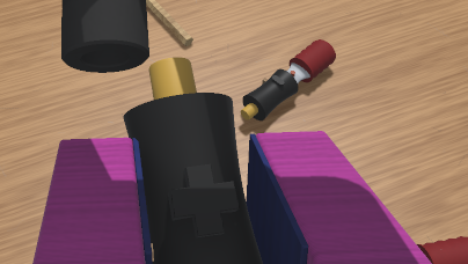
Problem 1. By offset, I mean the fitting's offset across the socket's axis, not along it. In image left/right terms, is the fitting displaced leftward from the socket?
No
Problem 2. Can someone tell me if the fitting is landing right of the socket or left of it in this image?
It's landing right of it.
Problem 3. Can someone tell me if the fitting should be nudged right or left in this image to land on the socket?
It should be nudged left.
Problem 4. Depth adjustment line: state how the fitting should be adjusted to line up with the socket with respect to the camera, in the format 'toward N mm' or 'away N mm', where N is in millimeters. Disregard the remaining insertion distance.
away 1.3 mm
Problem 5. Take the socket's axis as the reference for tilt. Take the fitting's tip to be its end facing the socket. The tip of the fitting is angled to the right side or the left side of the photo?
It is angled to the left side.
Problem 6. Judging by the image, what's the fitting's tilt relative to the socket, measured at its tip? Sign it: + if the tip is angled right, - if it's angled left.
-5°
